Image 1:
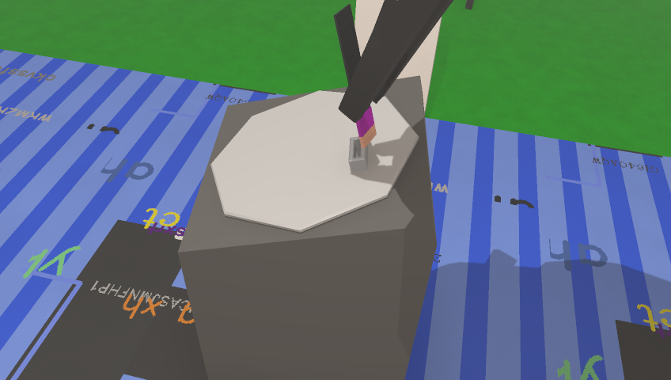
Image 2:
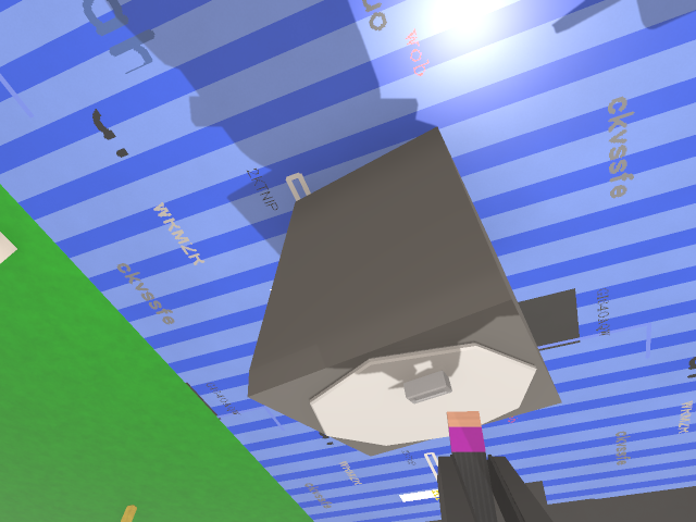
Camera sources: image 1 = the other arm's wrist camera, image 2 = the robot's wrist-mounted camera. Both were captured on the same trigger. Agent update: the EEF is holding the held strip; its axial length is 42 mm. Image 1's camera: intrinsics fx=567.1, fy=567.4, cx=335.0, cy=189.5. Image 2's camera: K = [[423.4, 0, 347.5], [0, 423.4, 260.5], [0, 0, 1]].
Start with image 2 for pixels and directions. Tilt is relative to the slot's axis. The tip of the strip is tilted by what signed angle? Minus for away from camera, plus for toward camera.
+2°
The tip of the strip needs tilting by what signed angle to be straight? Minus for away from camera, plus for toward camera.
-2°
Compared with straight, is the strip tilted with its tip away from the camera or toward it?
It's tilted with its tip toward the camera.
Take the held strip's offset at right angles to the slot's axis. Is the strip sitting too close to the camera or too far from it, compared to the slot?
Too close
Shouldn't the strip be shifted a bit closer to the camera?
No
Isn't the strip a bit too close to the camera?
Yes
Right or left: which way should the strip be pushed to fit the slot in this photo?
It should be pushed to the left.
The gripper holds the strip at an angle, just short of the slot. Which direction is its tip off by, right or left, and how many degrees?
Right, 7 degrees
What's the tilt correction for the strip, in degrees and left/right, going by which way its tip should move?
7° left
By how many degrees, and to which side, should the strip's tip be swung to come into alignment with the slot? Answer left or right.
7 degrees, left
